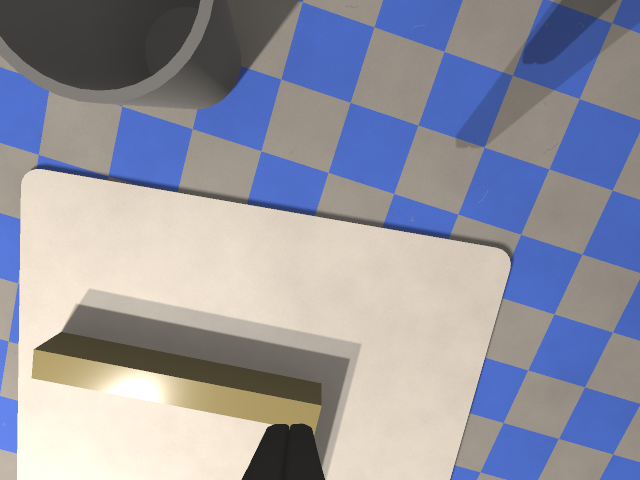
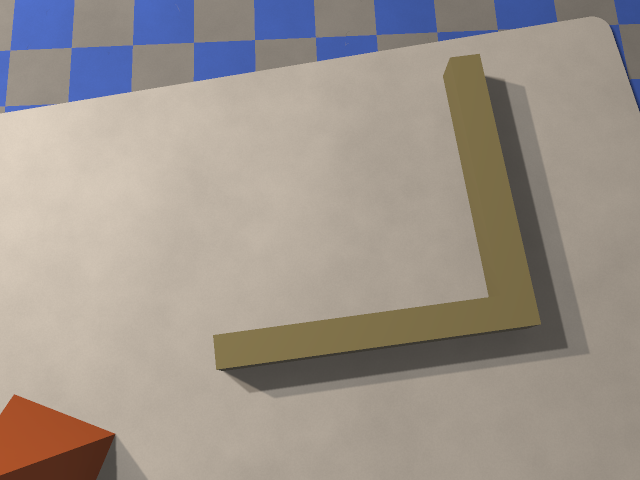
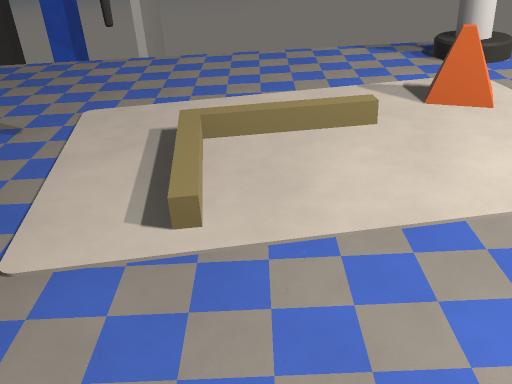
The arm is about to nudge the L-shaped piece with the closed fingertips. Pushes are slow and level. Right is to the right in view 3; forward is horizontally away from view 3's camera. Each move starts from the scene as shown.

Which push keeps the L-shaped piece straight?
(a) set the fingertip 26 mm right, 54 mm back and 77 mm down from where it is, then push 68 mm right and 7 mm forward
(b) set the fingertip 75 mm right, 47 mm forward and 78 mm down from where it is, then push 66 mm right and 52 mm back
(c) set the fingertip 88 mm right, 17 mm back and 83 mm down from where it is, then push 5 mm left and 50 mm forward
(c)

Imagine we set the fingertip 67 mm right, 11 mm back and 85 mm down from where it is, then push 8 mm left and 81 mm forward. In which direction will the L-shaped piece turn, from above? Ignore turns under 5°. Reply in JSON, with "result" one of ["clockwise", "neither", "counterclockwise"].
{"result": "clockwise"}

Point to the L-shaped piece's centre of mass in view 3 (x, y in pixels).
[242, 135]
